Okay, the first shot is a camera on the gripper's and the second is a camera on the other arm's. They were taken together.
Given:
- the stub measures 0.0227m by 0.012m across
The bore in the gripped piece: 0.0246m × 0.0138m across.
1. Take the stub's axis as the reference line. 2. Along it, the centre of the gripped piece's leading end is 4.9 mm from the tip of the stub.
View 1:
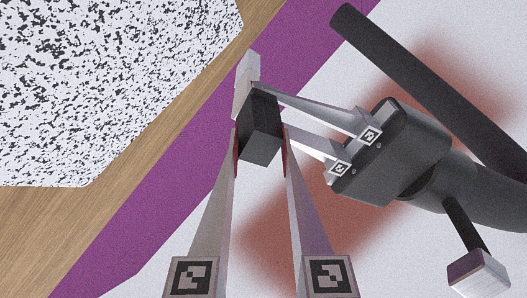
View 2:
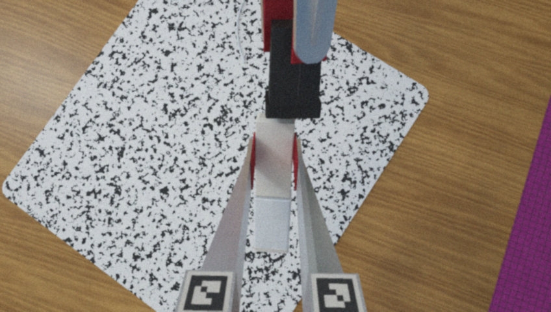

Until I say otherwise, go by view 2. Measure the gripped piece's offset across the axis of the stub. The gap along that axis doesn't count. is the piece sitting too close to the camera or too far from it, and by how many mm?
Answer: too close to the camera, 4 mm

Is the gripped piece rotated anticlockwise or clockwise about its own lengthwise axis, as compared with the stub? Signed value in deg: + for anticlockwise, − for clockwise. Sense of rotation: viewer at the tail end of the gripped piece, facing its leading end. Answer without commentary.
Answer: 7.0

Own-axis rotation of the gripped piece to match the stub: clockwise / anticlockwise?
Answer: clockwise

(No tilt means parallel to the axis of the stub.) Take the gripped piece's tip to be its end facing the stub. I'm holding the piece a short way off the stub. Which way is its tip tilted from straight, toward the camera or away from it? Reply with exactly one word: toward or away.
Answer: away

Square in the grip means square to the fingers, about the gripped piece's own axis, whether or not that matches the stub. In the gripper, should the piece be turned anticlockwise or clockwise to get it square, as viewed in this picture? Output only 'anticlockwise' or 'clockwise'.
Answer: anticlockwise

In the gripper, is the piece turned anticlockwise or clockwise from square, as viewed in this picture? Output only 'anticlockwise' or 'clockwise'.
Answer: clockwise
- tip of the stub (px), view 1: [244, 111]
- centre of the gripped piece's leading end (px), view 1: [255, 108]
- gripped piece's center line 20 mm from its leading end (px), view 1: [257, 124]
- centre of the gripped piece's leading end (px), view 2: [291, 111]
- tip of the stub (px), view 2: [275, 115]
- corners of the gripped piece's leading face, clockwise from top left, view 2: [264, 103], [315, 103], [320, 118], [265, 118]
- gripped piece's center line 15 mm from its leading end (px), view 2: [292, 85]
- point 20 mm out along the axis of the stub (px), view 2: [276, 81]
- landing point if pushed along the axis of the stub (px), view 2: [291, 119]
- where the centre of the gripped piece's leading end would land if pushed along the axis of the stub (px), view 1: [255, 105]

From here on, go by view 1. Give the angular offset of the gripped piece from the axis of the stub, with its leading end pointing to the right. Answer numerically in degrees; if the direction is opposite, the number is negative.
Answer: -4.5

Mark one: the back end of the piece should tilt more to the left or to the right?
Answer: left
